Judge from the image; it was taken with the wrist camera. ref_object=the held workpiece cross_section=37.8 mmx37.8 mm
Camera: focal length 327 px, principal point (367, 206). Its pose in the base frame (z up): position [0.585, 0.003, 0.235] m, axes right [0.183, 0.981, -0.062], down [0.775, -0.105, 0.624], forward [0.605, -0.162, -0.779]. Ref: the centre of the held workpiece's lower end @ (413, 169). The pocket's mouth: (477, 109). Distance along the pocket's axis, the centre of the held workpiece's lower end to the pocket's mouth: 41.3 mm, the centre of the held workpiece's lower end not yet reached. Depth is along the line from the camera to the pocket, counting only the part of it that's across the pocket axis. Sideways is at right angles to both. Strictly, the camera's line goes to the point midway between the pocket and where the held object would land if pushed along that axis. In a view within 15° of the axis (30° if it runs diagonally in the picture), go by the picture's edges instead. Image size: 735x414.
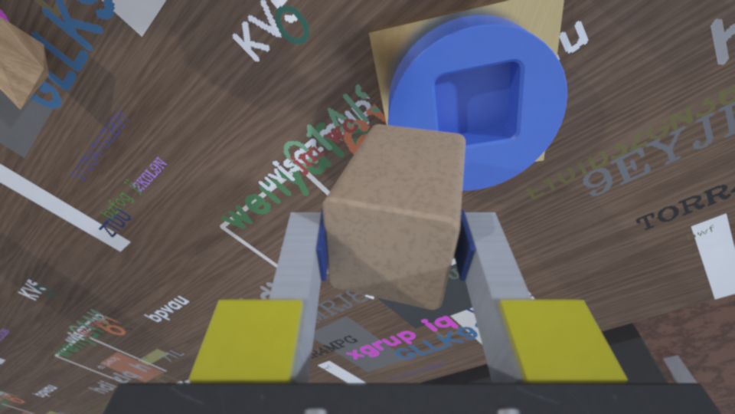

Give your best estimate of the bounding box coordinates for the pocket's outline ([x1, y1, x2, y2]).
[433, 60, 522, 150]

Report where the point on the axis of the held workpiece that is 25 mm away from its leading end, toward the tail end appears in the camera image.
(402, 202)

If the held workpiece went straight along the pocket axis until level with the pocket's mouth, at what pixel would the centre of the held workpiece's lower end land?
(409, 127)

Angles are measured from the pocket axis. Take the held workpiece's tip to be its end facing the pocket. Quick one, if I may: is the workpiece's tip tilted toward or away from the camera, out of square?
Away

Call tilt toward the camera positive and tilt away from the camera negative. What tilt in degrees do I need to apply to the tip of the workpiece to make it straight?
+7°

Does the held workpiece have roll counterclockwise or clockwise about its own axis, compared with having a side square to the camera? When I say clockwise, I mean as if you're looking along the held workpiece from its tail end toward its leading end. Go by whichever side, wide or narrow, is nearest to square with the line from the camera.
counterclockwise

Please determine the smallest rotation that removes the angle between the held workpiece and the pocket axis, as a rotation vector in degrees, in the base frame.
[-11, 4, 0]

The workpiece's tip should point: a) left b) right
a

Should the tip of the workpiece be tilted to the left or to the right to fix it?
The tip should be tilted to the left.

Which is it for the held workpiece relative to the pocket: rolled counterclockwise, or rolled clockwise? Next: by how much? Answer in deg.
13° clockwise

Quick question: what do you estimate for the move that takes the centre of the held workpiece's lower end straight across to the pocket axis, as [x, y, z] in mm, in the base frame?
[-4.2, 34.4, 0.0]

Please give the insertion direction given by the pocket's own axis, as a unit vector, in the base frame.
[0.00, 0.00, -1.00]

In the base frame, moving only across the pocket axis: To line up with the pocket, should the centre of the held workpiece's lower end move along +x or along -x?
-x
